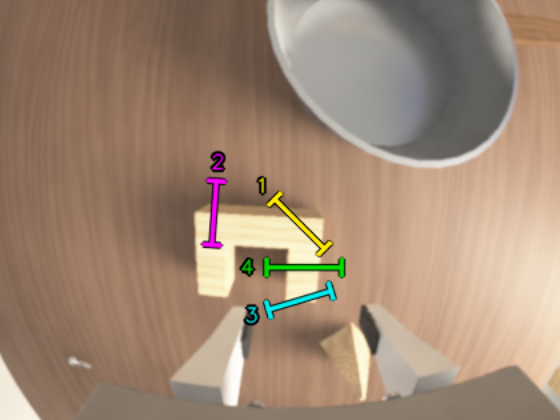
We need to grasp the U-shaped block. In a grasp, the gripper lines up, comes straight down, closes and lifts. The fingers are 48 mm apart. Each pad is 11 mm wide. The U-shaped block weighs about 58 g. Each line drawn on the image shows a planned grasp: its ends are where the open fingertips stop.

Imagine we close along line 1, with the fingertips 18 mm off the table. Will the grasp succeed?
No
